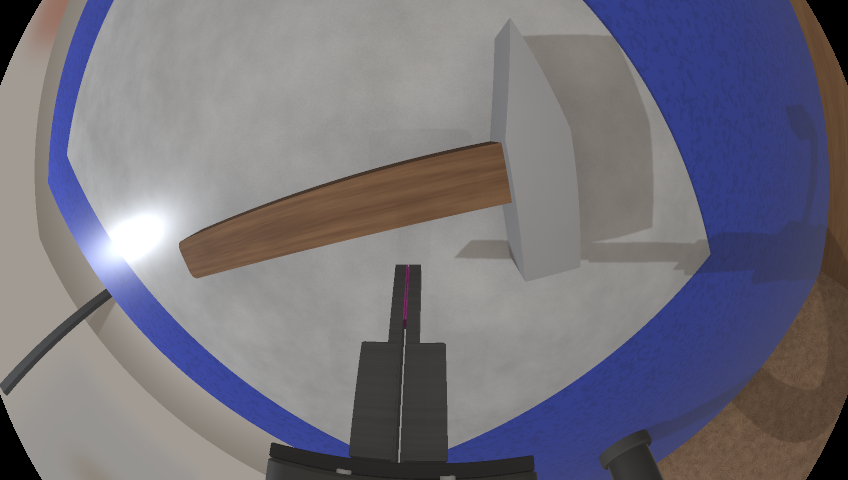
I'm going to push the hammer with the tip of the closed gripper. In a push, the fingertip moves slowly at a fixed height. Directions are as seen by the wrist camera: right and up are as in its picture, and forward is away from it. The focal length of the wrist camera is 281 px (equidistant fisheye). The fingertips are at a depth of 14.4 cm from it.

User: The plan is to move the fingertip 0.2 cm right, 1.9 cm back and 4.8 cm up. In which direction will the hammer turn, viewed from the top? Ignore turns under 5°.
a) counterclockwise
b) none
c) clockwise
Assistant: c

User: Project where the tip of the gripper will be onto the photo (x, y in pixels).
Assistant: [410, 169]

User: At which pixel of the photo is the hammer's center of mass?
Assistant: [510, 176]

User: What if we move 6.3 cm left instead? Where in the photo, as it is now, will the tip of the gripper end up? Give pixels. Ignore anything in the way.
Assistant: [296, 268]

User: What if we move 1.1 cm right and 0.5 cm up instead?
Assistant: [431, 261]
